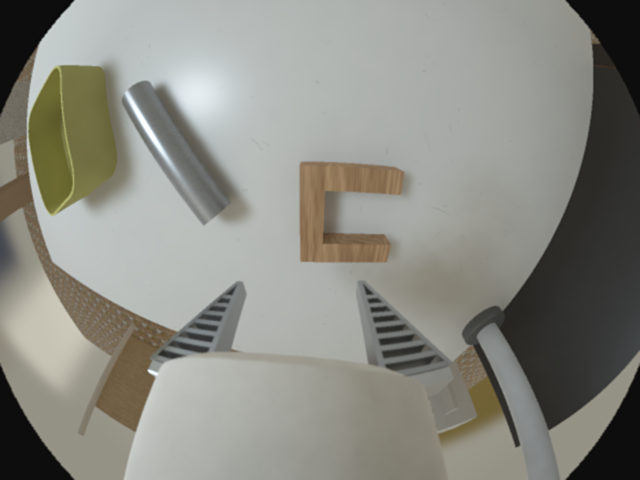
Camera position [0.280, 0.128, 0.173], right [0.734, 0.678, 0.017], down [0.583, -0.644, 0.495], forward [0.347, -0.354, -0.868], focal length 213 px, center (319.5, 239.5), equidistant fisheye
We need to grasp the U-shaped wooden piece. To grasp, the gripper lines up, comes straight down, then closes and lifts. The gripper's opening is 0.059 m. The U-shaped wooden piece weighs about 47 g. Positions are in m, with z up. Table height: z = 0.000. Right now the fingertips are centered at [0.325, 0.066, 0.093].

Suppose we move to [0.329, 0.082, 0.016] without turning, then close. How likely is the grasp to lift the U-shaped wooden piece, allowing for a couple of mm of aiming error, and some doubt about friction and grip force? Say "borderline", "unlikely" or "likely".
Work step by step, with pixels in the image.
Open fingertips: [286, 215] and [359, 214]
Their height above the table: 0.016 m
Way in: clear.
The fingers overlap it by 0.004 m from their tips.
Width at the pads: 0.019 m
Once gripped, the pads press on it head-on.
Weight: about 47 g
Center of mass: [339, 214], 0.024 m horizontally from the middle of where it's gripped
The pads can hold that.
Answer: likely

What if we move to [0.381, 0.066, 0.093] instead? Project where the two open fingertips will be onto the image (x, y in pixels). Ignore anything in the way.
[322, 332] and [409, 325]

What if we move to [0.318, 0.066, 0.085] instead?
[238, 271] and [345, 271]

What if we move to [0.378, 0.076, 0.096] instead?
[329, 327] and [420, 319]

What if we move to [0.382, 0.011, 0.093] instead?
[275, 360] and [350, 360]

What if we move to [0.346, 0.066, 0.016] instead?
[289, 239] and [358, 238]

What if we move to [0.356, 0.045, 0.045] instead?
[279, 282] and [352, 281]

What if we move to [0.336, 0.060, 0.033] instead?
[272, 248] and [347, 246]

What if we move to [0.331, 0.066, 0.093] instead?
[255, 294] and [364, 293]
